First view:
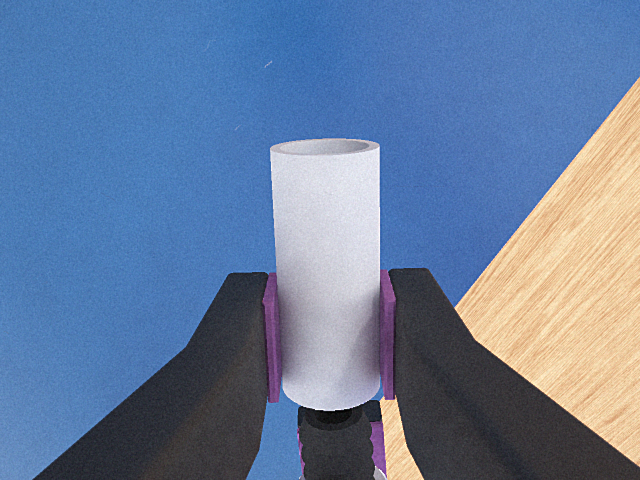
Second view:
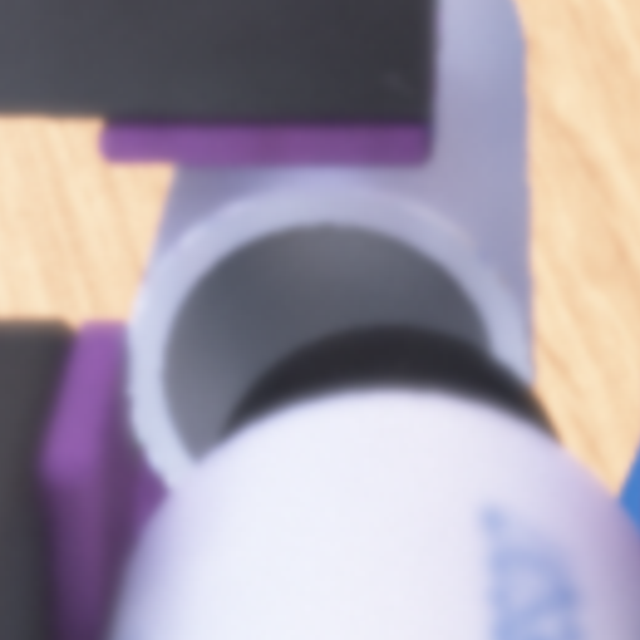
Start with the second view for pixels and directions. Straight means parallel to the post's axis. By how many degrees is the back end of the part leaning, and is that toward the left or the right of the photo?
2°, toward the right.
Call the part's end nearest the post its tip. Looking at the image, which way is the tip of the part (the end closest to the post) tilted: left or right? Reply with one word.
left
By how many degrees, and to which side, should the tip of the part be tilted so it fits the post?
2° to the right
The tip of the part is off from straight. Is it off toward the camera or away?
away
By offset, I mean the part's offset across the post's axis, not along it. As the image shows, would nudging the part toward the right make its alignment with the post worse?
No
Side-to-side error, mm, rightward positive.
-2.8 mm
